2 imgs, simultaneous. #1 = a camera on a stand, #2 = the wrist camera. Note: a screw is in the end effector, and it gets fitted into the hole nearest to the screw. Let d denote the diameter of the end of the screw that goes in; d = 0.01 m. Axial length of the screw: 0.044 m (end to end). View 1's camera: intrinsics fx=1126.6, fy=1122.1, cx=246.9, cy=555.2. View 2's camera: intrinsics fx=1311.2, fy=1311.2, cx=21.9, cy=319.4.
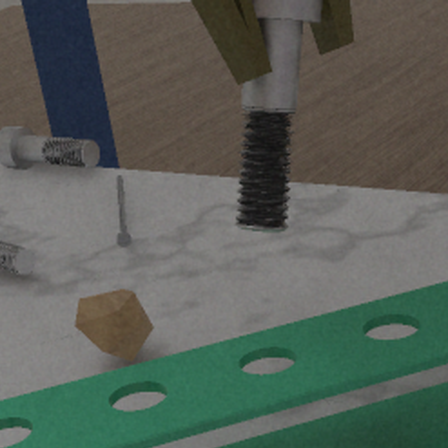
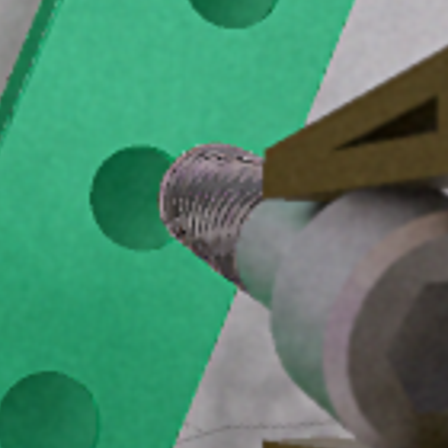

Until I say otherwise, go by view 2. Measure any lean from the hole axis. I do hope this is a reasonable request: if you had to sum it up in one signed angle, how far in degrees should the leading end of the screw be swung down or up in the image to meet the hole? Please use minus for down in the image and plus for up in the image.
-16.2°

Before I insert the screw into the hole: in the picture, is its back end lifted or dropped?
Dropped

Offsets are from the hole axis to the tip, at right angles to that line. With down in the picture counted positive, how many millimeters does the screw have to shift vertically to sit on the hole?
-1.9 mm

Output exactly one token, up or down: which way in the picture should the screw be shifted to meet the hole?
up

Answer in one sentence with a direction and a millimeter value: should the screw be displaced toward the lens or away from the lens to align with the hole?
It should be displaced 1.2 mm away from the lens.

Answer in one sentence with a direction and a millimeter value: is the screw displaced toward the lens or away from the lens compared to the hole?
It is displaced 1.2 mm toward the lens.
